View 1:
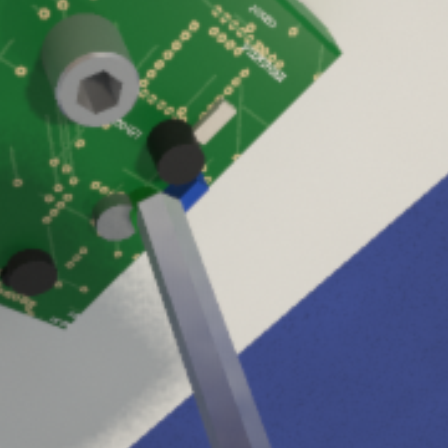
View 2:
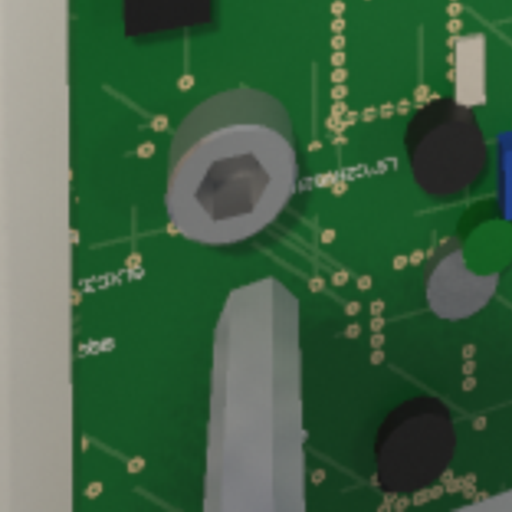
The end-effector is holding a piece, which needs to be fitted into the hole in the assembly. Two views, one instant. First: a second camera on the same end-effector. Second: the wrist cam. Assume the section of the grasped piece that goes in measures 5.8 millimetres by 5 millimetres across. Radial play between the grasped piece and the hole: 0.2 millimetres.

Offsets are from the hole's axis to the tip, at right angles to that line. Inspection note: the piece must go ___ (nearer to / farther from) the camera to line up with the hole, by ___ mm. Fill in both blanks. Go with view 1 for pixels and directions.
Nearer to, 1.0 mm

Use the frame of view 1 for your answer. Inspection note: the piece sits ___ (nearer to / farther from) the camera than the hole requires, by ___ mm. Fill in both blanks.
Farther from, 1.0 mm

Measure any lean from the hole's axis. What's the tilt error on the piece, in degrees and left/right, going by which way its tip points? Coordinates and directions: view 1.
3° right

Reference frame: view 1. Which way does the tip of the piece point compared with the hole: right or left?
Right

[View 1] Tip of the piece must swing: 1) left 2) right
1

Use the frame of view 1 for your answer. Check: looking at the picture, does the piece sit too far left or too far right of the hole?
Too far right

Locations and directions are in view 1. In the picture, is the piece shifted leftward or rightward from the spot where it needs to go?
It's shifted rightward.

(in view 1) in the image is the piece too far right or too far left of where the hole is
too far right

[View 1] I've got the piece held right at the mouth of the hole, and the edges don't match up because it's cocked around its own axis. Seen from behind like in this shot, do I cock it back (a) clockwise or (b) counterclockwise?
a
